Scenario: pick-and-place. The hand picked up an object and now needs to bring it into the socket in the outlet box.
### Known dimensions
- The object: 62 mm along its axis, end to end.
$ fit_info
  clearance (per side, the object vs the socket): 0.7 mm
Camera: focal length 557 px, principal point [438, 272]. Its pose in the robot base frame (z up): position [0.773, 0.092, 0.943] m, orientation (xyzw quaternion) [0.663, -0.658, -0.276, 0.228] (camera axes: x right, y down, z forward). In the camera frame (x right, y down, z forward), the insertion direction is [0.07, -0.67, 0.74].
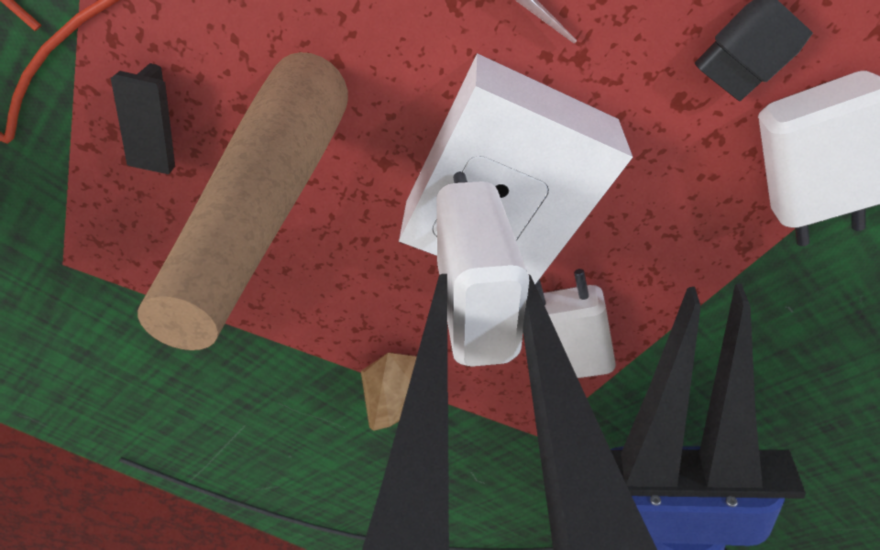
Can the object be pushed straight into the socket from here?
No. Swing the object's back end 10° left and 3° to the far side, pivoting on its tip. Roll it 24° clockwise, as seen from its back end. Shift the object 10.5 mm right and 6.0 mm to the far side. Then push it straight in.

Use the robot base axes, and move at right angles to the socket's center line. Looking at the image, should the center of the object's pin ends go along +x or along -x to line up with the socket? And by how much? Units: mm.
-x, 6.0 mm

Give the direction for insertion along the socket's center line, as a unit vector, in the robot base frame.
[0.00, 0.00, -1.00]

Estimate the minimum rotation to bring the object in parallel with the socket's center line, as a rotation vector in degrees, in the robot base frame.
[-10, -3, 0]

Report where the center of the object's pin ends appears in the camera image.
[458, 200]

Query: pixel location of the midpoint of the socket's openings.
[488, 211]

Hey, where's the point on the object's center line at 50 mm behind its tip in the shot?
[483, 295]

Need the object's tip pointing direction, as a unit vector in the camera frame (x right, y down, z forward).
[-0.11, -0.62, 0.77]

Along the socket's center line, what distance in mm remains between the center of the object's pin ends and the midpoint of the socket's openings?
2.6 mm

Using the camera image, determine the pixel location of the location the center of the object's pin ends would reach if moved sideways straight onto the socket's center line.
[488, 215]

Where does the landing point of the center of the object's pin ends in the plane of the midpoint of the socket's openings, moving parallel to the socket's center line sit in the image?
[459, 196]
